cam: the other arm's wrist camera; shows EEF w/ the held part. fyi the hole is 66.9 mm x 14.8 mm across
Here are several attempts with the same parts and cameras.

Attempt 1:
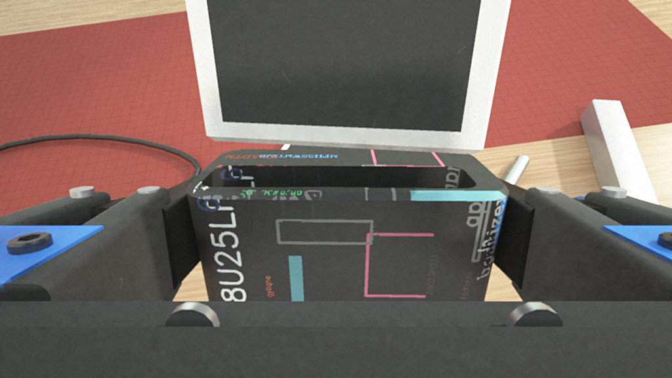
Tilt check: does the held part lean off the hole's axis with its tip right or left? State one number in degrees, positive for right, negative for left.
0
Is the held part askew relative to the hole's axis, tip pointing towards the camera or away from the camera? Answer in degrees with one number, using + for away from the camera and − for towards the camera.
0
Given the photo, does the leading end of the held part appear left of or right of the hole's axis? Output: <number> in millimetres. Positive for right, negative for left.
0.2
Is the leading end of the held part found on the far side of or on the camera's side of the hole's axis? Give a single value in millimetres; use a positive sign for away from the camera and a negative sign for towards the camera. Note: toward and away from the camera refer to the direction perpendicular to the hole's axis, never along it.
-2.9
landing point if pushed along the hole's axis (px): [339, 180]

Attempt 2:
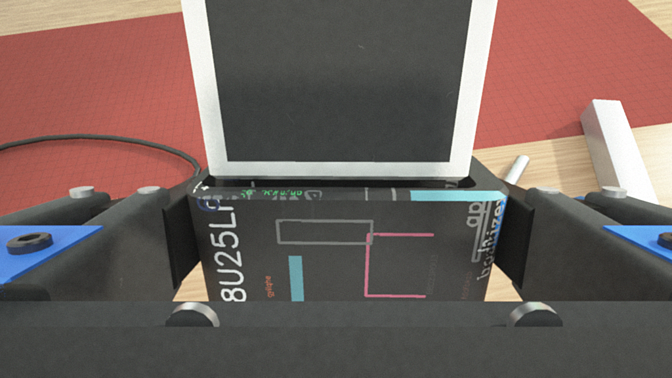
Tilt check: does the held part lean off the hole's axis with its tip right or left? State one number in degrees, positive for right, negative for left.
0
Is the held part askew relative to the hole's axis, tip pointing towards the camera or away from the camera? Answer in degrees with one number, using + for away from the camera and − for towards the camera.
0
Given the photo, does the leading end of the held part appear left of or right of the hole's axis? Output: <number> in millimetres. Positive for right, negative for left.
0.0
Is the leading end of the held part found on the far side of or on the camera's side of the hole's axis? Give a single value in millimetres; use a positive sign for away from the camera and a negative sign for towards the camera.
0.0
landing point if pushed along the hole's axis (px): [338, 175]

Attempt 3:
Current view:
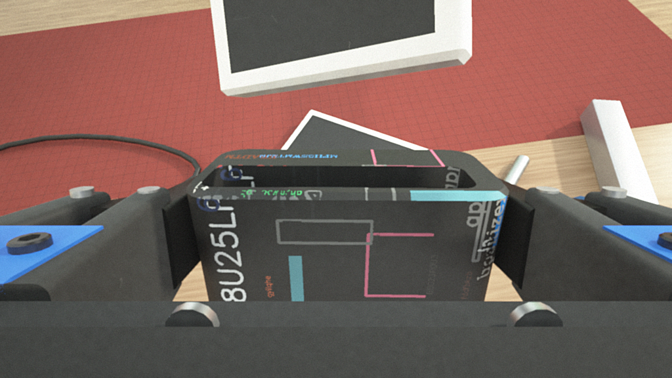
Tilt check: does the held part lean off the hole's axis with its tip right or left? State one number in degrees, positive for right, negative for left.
4
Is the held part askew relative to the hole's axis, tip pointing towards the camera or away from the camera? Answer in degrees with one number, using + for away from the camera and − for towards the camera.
-15
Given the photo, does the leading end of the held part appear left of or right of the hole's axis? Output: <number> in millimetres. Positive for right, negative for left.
-2.0
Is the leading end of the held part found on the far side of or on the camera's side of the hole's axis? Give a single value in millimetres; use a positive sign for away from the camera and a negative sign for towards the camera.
3.8
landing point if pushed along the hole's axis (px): [330, 170]

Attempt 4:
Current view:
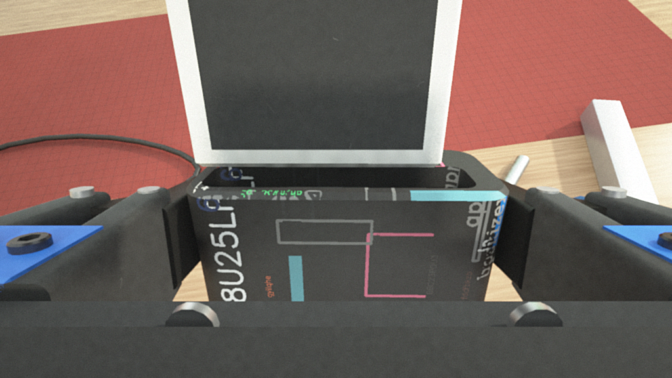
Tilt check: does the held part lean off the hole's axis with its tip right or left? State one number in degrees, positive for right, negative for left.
0
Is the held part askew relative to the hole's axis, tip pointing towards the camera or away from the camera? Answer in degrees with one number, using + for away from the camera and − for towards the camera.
0
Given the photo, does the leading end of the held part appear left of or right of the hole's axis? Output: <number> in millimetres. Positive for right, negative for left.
-5.0
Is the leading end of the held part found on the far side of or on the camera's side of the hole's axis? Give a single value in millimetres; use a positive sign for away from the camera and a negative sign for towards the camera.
5.1
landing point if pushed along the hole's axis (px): [318, 169]

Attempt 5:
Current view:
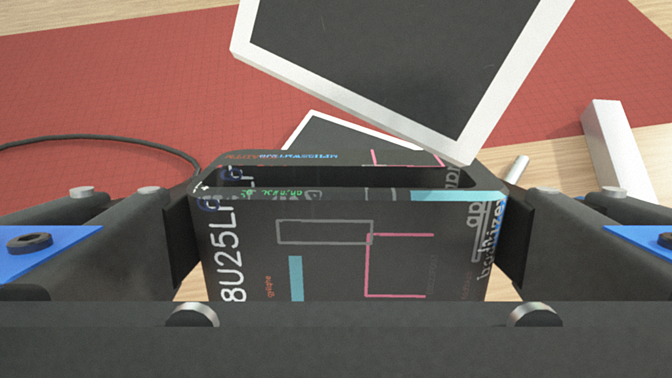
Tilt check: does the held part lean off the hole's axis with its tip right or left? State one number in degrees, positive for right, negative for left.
-22
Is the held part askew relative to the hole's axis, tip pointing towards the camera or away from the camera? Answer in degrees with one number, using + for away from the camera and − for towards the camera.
4
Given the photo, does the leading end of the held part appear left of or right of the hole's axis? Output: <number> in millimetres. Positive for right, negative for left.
2.0
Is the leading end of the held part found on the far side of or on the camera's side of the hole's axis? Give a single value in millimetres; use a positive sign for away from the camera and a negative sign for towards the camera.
3.0
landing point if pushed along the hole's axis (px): [345, 171]

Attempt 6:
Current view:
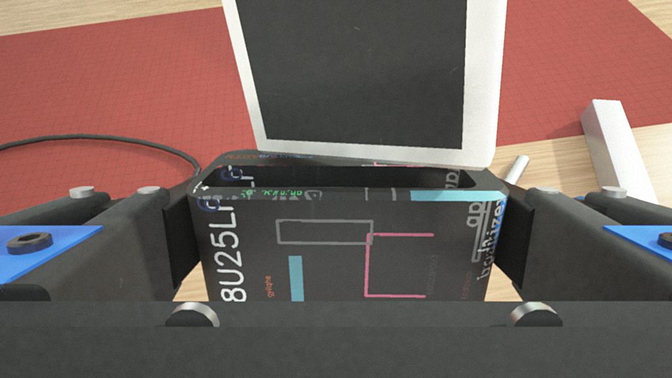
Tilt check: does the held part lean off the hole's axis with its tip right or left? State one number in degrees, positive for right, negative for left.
7
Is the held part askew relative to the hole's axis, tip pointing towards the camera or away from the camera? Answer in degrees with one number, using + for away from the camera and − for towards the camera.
2
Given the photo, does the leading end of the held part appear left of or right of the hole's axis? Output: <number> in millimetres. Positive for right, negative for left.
5.7
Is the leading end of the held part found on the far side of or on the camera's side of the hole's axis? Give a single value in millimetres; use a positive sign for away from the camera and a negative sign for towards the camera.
3.8
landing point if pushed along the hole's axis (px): [360, 170]

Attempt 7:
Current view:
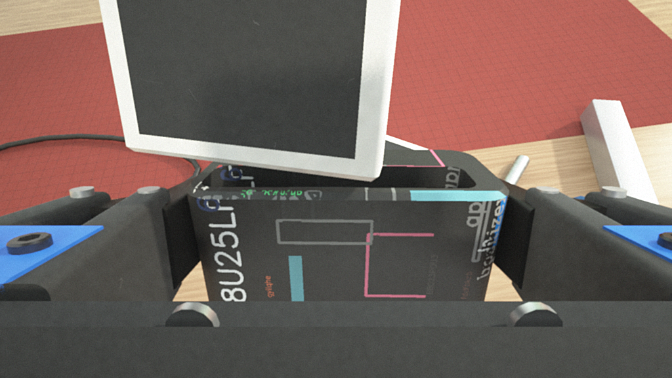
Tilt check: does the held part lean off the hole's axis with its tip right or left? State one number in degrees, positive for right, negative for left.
-3
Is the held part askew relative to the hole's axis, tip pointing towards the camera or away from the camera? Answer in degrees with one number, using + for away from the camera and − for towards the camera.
-1
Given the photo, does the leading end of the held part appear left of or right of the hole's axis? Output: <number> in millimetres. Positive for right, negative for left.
-21.2
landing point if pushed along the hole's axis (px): [253, 179]

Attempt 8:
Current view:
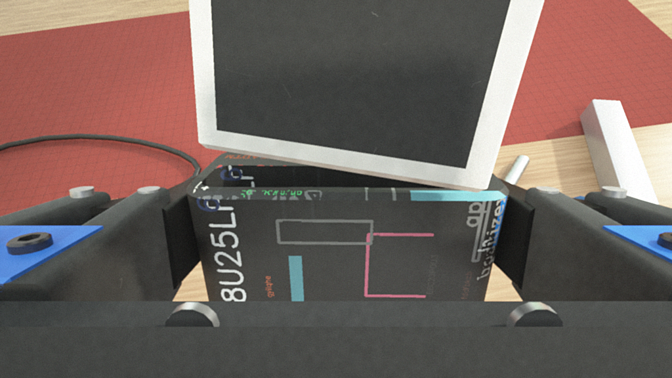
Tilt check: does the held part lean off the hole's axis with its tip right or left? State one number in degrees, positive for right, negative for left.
-6
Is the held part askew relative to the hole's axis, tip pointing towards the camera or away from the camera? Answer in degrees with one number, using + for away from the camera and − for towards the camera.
0
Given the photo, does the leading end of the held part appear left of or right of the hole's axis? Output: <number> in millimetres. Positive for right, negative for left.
-0.3
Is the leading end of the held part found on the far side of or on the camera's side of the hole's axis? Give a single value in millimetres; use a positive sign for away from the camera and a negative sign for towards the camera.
-8.7
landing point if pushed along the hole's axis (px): [336, 189]
